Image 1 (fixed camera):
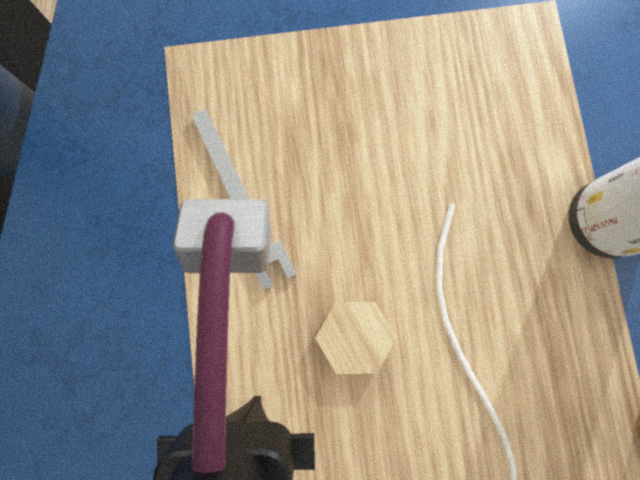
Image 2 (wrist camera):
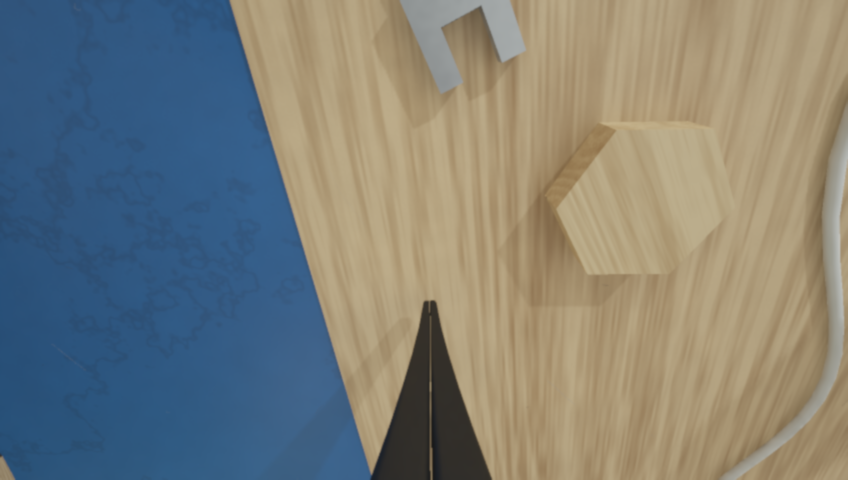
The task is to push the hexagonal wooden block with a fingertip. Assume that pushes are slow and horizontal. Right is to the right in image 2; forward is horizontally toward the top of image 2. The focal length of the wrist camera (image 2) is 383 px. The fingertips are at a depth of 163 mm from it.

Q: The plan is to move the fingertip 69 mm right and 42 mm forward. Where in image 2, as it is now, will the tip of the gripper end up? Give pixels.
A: (612, 213)

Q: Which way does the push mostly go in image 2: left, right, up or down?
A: right

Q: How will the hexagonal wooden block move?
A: It slides along with almost no turn.

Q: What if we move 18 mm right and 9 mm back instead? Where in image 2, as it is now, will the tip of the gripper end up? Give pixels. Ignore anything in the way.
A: (470, 321)

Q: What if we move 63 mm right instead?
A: (577, 304)

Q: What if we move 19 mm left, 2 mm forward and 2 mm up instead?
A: (385, 301)

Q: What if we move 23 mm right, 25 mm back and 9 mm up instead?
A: (481, 365)
